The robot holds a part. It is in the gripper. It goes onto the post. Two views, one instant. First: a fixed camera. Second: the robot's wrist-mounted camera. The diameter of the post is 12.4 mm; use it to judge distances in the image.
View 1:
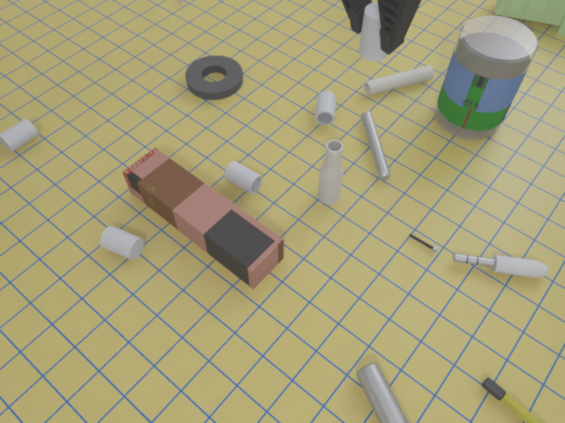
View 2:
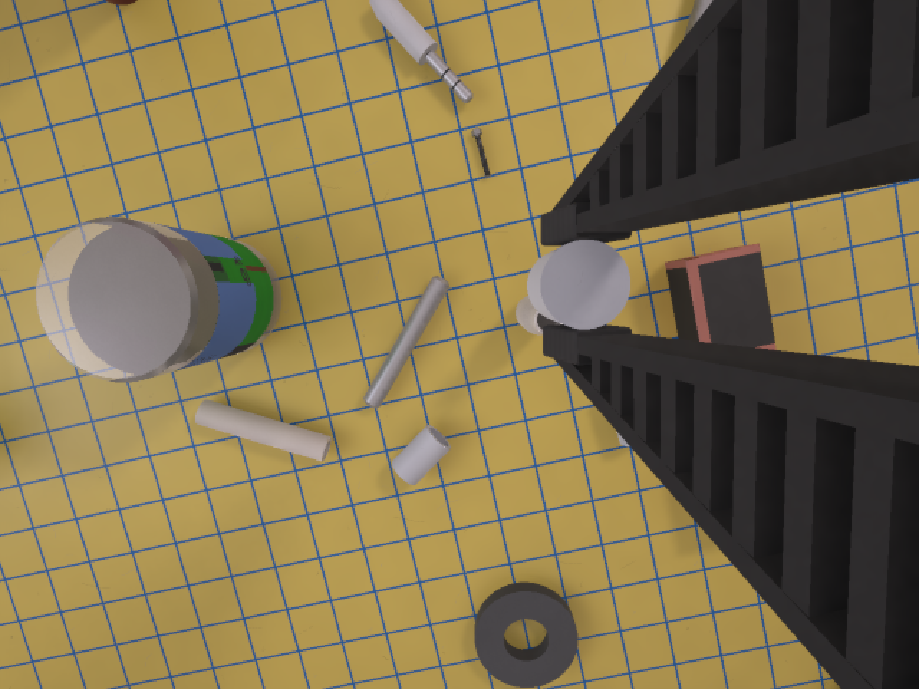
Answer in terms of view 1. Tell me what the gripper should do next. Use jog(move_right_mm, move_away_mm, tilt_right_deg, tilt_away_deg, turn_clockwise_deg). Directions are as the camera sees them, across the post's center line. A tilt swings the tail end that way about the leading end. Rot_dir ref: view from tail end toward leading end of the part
jog(-16.3, 2.6, 0, 0, 0)
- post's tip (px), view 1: [334, 145]
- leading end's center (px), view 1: [373, 51]
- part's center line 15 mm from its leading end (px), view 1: [377, 30]
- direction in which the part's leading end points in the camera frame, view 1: [0.00, 0.58, 0.81]
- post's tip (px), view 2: [549, 319]
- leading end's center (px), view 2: [562, 285]
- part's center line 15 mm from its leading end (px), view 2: [573, 285]
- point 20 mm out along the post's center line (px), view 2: [556, 322]
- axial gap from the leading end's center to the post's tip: 8.81 cm
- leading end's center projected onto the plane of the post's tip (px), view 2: [527, 286]
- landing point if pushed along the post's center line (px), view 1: [356, 151]
